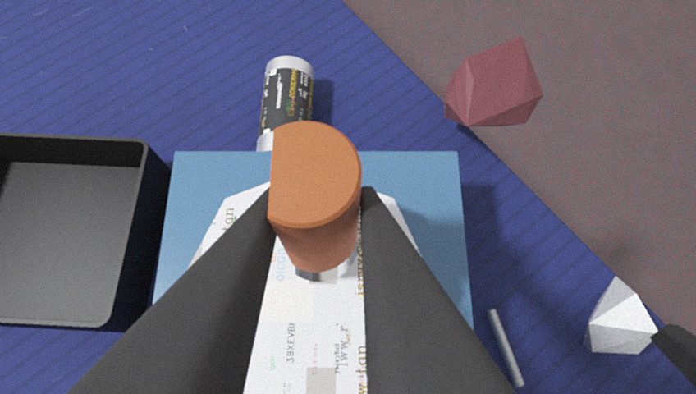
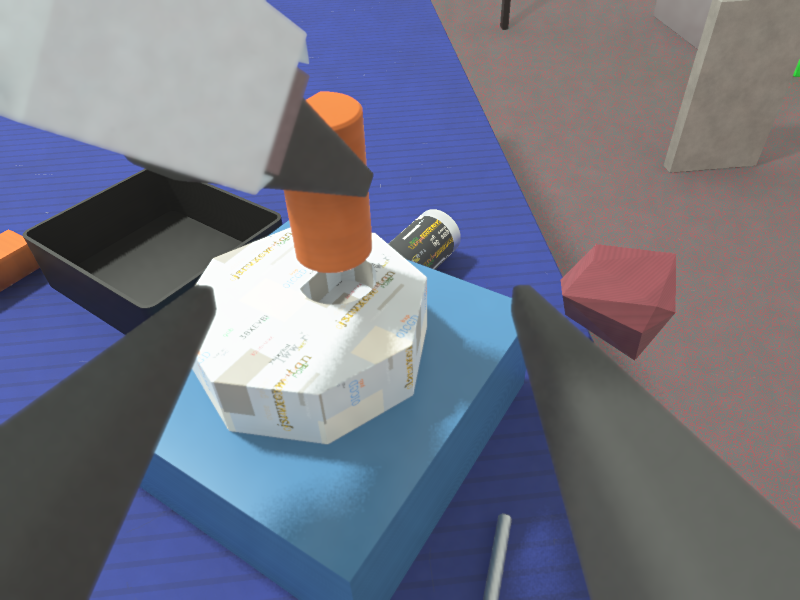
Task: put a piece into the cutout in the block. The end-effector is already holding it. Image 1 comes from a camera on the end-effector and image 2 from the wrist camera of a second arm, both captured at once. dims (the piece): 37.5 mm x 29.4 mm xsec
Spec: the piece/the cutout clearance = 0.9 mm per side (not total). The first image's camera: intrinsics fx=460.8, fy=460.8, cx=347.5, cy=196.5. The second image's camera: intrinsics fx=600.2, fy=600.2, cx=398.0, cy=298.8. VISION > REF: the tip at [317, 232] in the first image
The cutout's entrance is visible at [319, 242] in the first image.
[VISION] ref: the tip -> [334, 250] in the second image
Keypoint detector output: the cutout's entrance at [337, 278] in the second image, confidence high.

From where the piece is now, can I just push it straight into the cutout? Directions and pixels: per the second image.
Yes. It's lined up and straight, so push it straight in.
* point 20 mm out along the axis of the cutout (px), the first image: [316, 231]
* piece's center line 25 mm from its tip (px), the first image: [313, 215]
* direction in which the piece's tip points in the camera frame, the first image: [0.00, 0.35, 0.94]
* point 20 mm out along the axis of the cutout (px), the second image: [333, 246]
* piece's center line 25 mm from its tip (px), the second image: [328, 206]
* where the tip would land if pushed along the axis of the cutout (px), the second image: [337, 278]
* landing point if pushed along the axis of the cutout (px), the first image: [319, 242]
